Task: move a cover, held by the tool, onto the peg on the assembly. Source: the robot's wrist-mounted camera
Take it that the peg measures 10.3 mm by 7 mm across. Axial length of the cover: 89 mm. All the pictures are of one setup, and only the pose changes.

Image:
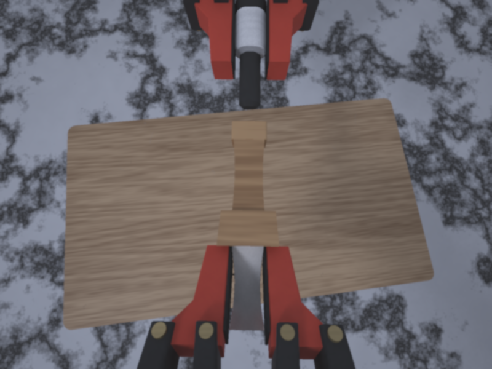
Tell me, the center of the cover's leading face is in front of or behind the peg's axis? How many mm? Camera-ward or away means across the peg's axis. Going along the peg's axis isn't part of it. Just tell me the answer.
0.0 mm
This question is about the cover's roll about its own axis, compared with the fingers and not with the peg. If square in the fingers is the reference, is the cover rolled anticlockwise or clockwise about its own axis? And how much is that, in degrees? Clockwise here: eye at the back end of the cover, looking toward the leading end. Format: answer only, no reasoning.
0.0°
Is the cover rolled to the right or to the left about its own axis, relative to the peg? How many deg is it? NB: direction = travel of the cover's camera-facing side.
0.0°
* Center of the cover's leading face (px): (249, 126)
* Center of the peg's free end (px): (249, 107)

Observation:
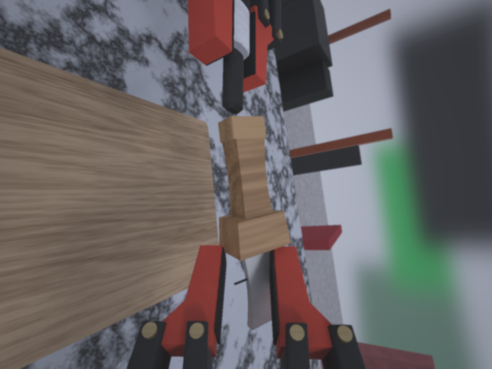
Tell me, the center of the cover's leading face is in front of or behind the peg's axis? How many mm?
2.6 mm in front
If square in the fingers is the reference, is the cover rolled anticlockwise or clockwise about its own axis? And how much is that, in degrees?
32.6° clockwise
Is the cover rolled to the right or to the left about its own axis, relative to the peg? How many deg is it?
24.3° left
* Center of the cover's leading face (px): (240, 119)
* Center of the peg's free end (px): (232, 111)

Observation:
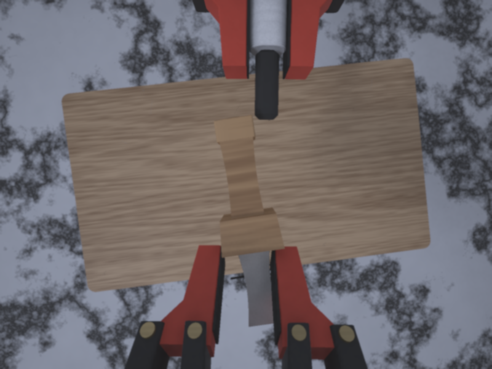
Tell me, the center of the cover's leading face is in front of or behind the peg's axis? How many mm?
3.6 mm in front
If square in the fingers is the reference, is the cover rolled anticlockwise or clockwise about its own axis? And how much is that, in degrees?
0.1° anticlockwise
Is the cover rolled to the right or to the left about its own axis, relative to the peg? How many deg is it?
0.0°
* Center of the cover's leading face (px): (233, 120)
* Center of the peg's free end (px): (266, 119)

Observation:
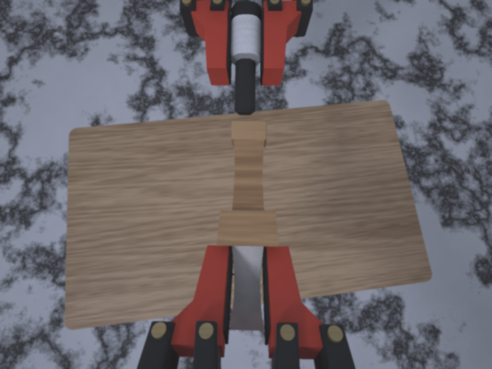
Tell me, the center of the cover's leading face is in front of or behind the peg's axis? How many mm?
2.8 mm in front
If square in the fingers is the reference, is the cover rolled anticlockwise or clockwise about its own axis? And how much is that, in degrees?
0.6° anticlockwise
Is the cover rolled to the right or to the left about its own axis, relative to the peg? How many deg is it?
0.3° left
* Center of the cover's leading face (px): (249, 126)
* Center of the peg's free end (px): (244, 113)

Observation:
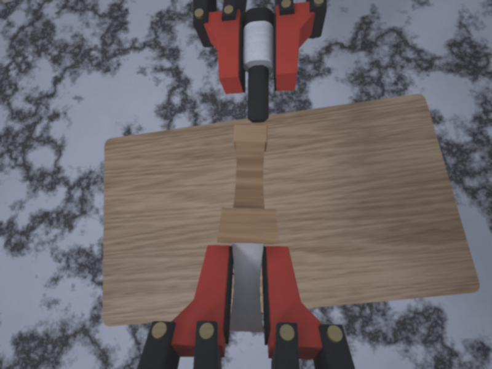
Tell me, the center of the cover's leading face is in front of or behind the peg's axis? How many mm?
3.5 mm behind
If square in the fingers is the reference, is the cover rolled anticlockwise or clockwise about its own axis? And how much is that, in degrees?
0.0°
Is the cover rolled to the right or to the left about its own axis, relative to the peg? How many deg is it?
7.4° right
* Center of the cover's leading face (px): (250, 130)
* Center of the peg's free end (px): (257, 121)

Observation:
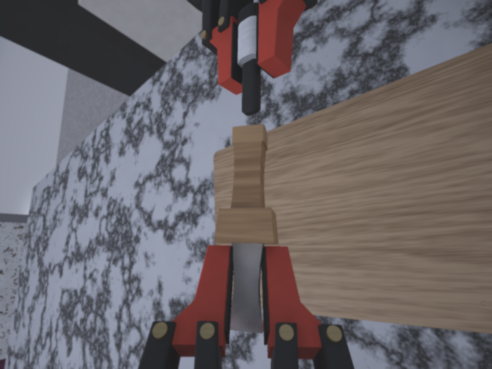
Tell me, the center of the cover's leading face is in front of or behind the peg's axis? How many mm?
0.0 mm
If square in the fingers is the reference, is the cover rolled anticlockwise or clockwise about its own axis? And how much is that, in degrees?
12.8° anticlockwise
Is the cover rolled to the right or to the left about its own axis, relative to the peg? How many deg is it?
26.9° right
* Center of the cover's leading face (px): (250, 131)
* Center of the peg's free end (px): (250, 113)
